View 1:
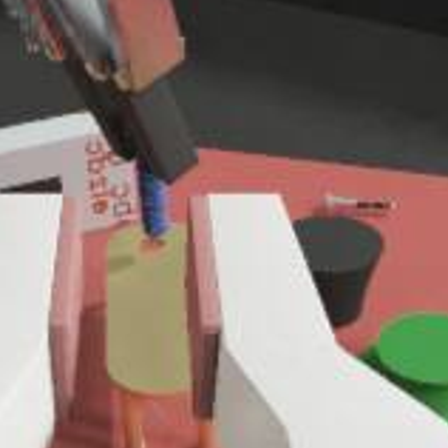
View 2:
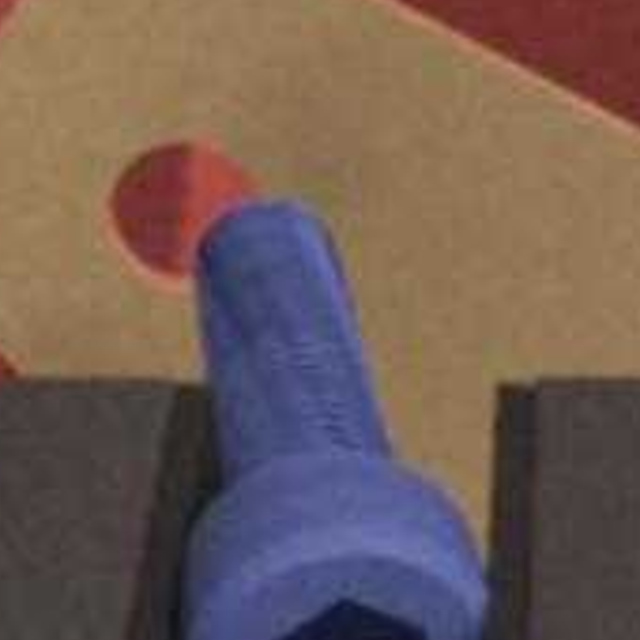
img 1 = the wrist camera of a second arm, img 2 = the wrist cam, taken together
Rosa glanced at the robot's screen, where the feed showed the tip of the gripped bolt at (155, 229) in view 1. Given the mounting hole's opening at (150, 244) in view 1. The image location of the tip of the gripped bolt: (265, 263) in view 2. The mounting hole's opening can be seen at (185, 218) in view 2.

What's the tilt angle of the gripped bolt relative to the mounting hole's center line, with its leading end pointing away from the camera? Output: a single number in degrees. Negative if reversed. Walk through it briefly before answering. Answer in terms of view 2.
Leading end at (265, 263)
30 mm back along its center line: (317, 522)
If it were straight, that would be at (223, 472)
The difference has a component of 28.9 px away from the camera
At about 21.55 px/mm, that's 28.9 / 21.55 = 1.3 mm
Its back end leans asin(1.3 / 30) = 2° that way, so its leading end points towards the camera
Answer: -2

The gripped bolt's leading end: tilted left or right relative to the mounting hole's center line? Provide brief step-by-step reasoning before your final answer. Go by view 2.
Leading end at (265, 263)
30 mm back along its center line: (317, 522)
If it were straight, that would be at (223, 472)
The difference has a component of 104.1 px right
At about 23.52 px/mm, that's 104.1 / 23.52 = 4.4 mm
Its back end leans asin(4.4 / 30) = 8° that way, so its leading end points left
Answer: Left

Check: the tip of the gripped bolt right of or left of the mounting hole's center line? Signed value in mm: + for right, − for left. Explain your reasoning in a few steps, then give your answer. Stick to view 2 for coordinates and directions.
Leading end at (265, 263), mounting hole at (185, 218)
Gap along the axis ≈ 7.6 mm
Pushed straight in, it lands at (272, 223)
Its miss has a component of 86.3 px right
Scale that way ≈ 17.81 px/mm
Offset = 86.3 / 17.81 = 4.8 mm
Answer: 4.8
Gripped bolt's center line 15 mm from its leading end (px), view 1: (152, 189)
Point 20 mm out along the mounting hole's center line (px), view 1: (145, 186)
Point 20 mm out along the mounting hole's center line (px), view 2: (148, 331)
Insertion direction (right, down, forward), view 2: [-0.07, -0.37, 0.93]
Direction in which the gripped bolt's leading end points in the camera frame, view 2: [-0.20, -0.44, 0.87]
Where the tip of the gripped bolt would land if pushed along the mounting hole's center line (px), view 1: (157, 251)
